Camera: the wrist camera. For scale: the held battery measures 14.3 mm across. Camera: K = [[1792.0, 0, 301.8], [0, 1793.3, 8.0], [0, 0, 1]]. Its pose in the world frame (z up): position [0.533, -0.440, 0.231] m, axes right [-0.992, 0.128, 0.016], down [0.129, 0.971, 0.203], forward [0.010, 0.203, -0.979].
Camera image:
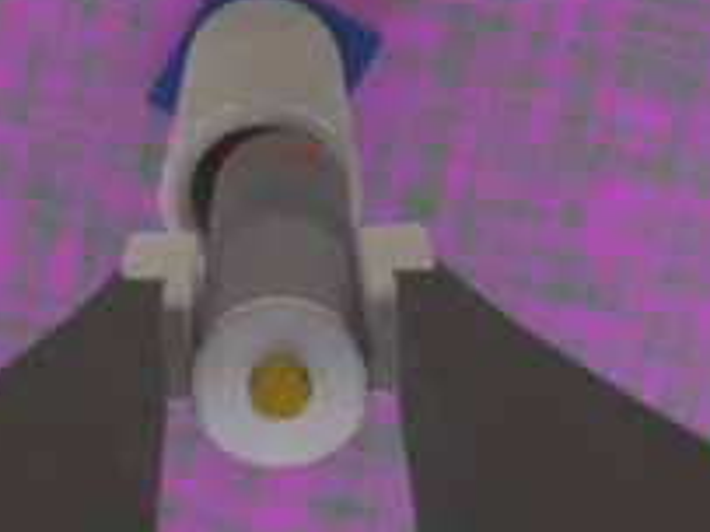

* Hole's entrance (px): (261, 199)
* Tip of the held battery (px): (281, 194)
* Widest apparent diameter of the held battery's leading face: 134 px
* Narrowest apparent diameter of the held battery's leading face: 128 px
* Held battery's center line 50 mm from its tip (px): (279, 385)
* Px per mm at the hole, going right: 9.3
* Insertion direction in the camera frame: [-0.02, -0.20, 0.98]
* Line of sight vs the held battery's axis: 17°
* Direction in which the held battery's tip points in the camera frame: [-0.01, -0.20, 0.98]
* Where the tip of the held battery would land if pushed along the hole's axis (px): (281, 190)
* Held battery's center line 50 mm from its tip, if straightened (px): (285, 387)
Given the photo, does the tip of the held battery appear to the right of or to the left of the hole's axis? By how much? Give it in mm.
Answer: Right, 2.2 mm
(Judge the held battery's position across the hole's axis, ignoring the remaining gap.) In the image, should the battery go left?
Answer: Yes
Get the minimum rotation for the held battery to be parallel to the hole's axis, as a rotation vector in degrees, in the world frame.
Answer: [0, 0, 0]
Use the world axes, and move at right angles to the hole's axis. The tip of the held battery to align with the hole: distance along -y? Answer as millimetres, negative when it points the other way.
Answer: -0.6
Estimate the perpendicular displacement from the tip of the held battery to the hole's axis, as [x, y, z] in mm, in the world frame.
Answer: [2.3, 0.6, 0.0]
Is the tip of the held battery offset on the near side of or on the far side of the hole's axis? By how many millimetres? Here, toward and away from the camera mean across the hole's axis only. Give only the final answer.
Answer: Near side, 0.9 mm
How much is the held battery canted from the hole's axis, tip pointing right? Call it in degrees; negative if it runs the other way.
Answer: 0
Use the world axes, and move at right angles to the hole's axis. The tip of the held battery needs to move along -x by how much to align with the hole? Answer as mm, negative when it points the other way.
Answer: -2.3
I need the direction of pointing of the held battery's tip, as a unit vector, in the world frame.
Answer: [-0.01, 0.00, -1.00]
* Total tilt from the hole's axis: 0°
